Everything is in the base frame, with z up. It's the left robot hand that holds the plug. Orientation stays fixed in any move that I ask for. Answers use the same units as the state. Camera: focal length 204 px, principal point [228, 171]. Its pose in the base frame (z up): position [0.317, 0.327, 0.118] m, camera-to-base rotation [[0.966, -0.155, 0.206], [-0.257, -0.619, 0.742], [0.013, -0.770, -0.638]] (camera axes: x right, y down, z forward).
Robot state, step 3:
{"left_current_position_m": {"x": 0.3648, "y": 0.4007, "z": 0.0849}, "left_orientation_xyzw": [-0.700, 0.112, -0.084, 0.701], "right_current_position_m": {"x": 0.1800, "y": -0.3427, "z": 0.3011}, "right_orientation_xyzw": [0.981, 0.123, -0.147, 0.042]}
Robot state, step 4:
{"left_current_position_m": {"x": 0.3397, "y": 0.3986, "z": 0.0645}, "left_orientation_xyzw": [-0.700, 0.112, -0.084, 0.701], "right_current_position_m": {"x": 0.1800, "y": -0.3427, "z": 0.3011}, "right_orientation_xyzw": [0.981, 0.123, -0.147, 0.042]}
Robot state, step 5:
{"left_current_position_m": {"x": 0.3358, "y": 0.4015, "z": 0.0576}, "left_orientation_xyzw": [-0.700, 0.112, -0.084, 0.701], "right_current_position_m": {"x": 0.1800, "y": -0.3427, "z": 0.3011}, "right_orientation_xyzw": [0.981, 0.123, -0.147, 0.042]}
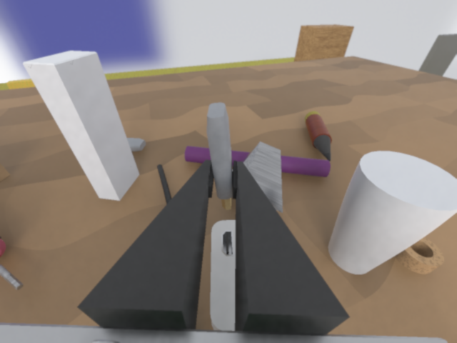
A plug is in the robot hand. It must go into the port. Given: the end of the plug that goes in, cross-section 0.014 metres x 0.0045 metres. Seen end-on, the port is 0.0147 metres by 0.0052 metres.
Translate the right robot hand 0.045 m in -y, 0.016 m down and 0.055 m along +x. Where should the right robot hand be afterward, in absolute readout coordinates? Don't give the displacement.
{"x": 0.2350, "y": -0.3877, "z": 0.2851}
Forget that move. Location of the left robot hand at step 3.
{"x": 0.3648, "y": 0.4007, "z": 0.0849}
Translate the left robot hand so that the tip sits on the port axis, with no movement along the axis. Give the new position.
{"x": 0.3342, "y": 0.3934, "z": 0.0576}
